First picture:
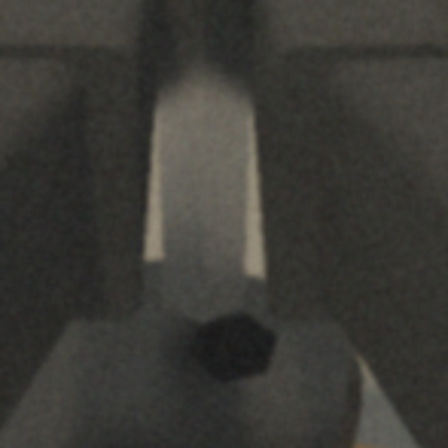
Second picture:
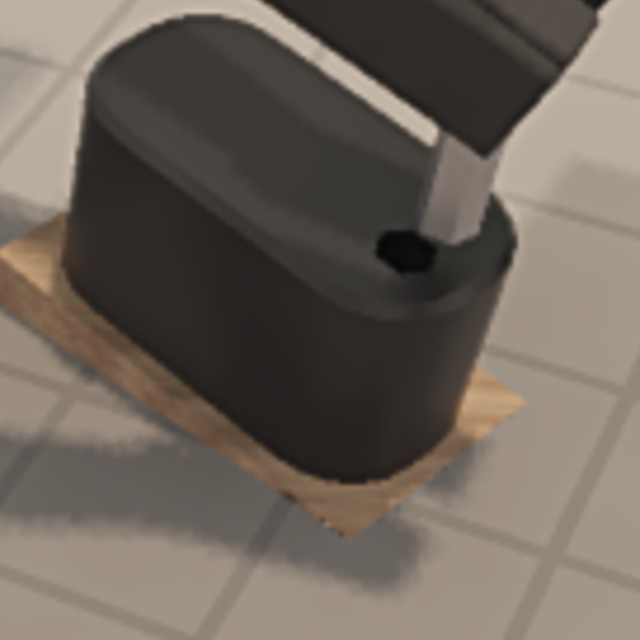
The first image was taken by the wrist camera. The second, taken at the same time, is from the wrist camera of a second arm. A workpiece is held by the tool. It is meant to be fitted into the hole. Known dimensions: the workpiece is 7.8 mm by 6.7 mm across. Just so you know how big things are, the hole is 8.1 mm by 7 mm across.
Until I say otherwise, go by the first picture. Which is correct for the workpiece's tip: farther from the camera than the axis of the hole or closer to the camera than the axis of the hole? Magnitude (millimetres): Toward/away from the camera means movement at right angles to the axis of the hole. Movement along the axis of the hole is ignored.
3.0 mm farther
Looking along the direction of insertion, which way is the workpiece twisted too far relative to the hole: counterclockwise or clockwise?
counterclockwise
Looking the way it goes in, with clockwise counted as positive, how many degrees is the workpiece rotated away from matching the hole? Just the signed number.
-16.2
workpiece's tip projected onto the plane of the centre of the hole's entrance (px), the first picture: (204, 319)
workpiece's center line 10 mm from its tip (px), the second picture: (464, 161)
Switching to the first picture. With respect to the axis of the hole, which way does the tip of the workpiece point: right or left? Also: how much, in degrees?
0.0°
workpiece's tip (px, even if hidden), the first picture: (204, 290)
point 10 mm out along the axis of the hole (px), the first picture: (235, 277)
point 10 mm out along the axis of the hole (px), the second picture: (424, 190)
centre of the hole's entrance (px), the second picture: (405, 251)
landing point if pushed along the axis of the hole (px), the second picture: (437, 249)
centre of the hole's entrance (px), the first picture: (233, 346)
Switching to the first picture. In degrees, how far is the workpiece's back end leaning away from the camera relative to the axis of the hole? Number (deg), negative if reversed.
-0.7
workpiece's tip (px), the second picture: (445, 224)
